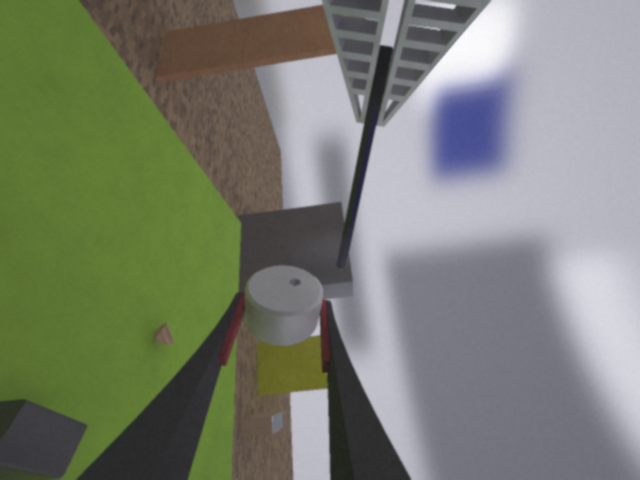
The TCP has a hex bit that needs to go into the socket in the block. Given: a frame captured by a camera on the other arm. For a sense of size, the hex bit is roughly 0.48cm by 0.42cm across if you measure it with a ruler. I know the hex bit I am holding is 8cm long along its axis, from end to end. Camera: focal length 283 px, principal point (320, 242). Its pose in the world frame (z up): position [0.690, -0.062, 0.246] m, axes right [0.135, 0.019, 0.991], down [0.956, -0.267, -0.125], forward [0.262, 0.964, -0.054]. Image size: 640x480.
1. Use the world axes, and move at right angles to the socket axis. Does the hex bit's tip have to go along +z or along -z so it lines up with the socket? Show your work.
Move right ≈ -18.0 mm, along [0.28, -0.04, 0.96]
Move farther from the camera ≈ -11.4 mm, along [-0.22, 0.97, 0.10]
z: -18.0 × 0.96 + -11.4 × 0.1 = -18.4 mm
=> -z
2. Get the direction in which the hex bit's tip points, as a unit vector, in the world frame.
[0.93, 0.24, -0.26]
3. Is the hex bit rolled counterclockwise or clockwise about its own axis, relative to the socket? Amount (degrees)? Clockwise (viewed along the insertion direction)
Unclear from this view: somewhere between 23 degrees clockwise and 9 degrees counterclockwise. I'd look again from closer, or from another side.
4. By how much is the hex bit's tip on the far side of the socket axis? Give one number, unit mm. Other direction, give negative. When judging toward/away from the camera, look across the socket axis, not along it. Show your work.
Tip at (341, 266), socket at (295, 282)
Gap along the axis ≈ 3.4 mm
Pushed straight in, it lands at (339, 273)
Its miss has a component of 16.0 px farther from the camera
Scale that way ≈ 1.41 px/mm
Offset = 16.0 / 1.41 = 11.3 mm
=> 11.3
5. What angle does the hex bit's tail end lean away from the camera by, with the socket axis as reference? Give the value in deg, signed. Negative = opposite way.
0
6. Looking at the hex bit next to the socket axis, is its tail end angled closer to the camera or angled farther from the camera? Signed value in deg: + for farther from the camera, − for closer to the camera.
0
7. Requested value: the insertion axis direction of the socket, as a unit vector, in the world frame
[0.93, 0.24, -0.27]
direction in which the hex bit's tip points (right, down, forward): [-0.13, 0.86, 0.49]
